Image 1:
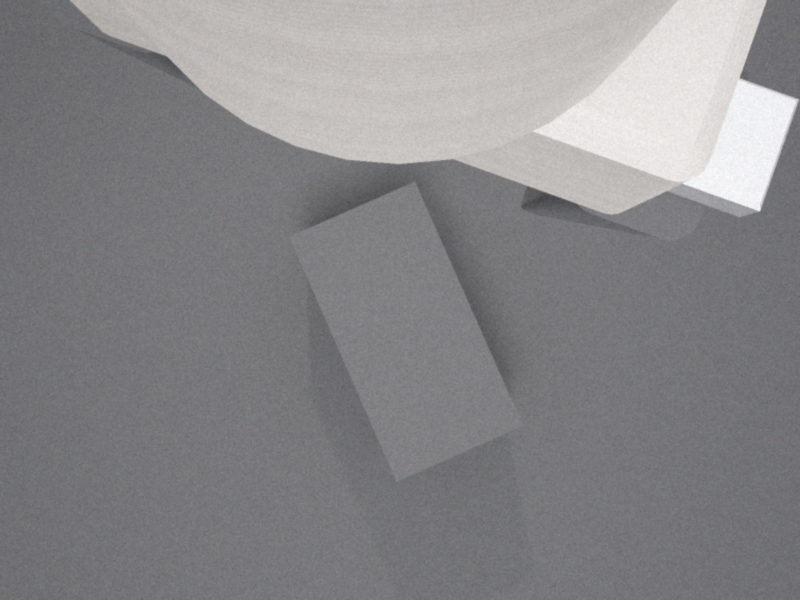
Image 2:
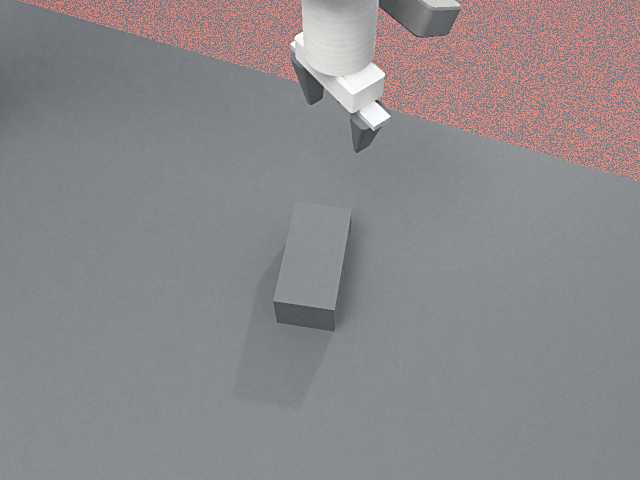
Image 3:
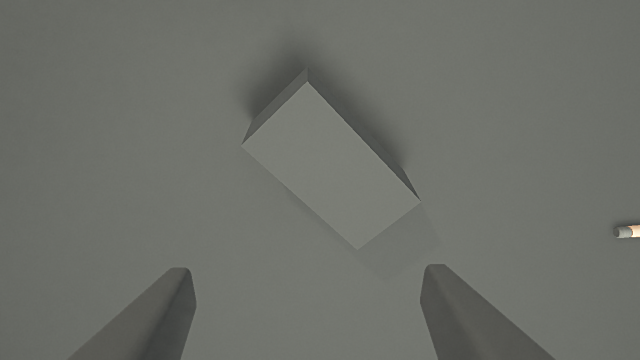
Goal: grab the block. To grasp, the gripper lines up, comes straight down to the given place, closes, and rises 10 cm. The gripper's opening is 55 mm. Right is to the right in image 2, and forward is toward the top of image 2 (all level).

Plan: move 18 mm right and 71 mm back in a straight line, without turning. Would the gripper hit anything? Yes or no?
No
